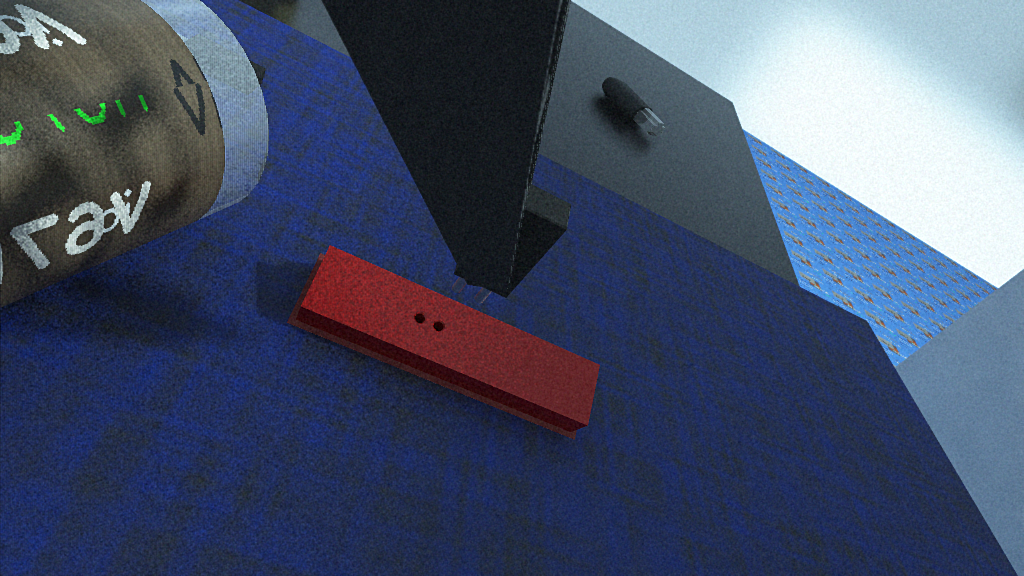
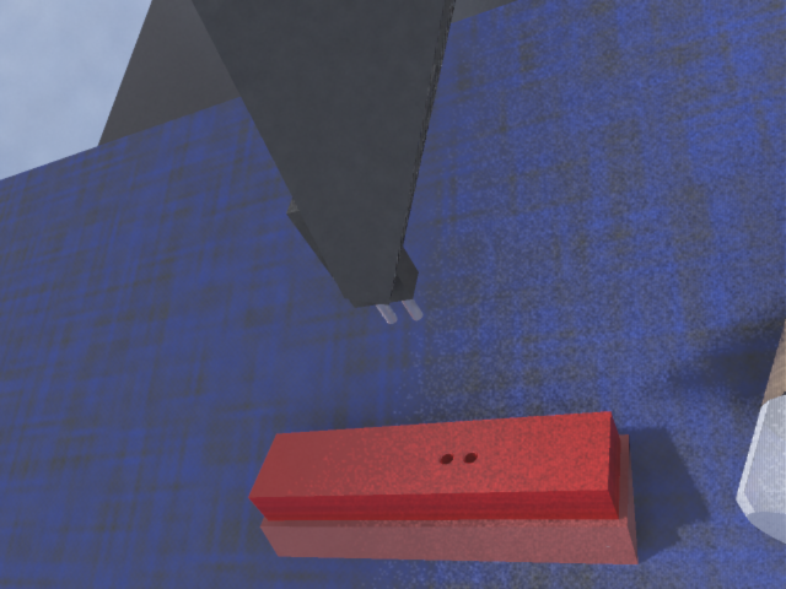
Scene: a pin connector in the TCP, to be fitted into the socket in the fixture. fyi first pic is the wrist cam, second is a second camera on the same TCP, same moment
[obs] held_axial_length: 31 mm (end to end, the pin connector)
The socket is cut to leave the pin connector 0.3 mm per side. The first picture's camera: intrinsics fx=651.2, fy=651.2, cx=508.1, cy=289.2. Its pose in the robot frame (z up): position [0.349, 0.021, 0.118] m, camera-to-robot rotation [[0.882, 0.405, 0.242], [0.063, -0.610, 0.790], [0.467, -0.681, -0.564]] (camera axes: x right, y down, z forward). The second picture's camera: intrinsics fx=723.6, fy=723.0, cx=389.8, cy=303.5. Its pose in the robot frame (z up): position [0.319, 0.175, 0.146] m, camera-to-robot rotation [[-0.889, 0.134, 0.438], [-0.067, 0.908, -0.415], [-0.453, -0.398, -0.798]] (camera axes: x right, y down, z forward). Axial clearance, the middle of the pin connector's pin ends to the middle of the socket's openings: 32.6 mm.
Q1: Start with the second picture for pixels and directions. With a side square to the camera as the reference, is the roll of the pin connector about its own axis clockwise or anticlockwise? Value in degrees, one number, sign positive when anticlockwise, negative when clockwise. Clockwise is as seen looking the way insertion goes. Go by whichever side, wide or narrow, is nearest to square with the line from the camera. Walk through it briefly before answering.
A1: Across its leading end, its midline runs from (387, 320) to (422, 315)
Square to the camera, that would run from (388, 328) to (421, 307)
So it's rolled about 35° clockwise
Answer: -35
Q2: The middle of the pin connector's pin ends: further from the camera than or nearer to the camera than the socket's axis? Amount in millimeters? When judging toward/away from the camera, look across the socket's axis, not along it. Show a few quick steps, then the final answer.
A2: The second picture: leading end at (405, 318), socket at (458, 457)
The first picture: leading end at (467, 294), socket at (429, 321)
Let g be the gap along the axis, d the offset away from the second picture's camera, and s the offset to the right in the second picture
s ≈ 3.5 mm
In the second picture it looks 25.9 mm out along the axis: 0.68 g + 0.73 d - 0.01 s = 25.9
In the first picture it looks 9.2 mm out along the axis: 0.45 g - 0.55 d - 0.71 s = 9.2
Solving: g = 32.4 mm, d = 5.3 mm
Answer: 5.3 mm further
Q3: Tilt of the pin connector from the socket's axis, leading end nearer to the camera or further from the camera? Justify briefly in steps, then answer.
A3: If it were straight, the pin connector would be seen about 54° from end-on
It's seen about 47° from end-on
Its rear end leans 54 - 47 = 7° nearer to the camera, so its leading end points further from the camera
Answer: Further
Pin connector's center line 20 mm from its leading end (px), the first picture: (511, 239)
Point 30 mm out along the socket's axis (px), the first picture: (472, 274)
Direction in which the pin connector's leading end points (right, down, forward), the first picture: [-0.43, 0.49, 0.75]
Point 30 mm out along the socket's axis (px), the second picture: (401, 353)
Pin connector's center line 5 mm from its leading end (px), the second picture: (393, 300)
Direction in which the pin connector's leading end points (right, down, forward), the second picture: [0.42, 0.62, 0.66]
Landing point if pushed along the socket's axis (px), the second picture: (464, 432)
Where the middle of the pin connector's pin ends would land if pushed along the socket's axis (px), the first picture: (420, 343)
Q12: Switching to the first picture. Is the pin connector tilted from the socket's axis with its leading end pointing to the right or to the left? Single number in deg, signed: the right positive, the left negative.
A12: -2
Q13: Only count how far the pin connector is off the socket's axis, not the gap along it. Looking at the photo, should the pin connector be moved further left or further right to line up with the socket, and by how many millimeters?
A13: Further right, 1.9 mm
